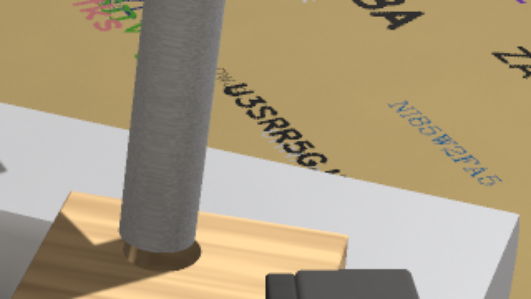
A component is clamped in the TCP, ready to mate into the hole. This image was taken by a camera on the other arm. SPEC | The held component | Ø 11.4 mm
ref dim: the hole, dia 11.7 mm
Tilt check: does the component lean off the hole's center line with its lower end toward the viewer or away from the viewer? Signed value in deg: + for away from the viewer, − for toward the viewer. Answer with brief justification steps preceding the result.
If it were straight, the component would be seen about 57° from end-on
It's seen about 62° from end-on
Its top leans 62 - 57 = 5° away from the viewer, so its lower end points toward the viewer
So: -5
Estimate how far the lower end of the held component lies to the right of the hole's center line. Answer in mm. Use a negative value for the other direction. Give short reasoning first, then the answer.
Lower end at (156, 234), hole at (162, 250)
Gap along the axis ≈ 3.2 mm
Pushed straight in, it lands at (156, 251)
Its miss has a component of 5.8 px to the left
Scale that way ≈ 6.68 px/mm
Offset = 5.8 / 6.68 = 0.9 mm
So: -0.9
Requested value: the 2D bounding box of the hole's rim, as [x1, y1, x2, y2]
[123, 229, 201, 271]
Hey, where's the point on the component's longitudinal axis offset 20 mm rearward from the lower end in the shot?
(171, 112)
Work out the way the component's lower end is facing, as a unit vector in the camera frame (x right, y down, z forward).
[-0.10, 0.88, 0.46]
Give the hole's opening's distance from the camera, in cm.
30.1 cm
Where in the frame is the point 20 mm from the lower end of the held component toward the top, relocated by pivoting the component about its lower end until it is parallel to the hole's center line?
(161, 116)
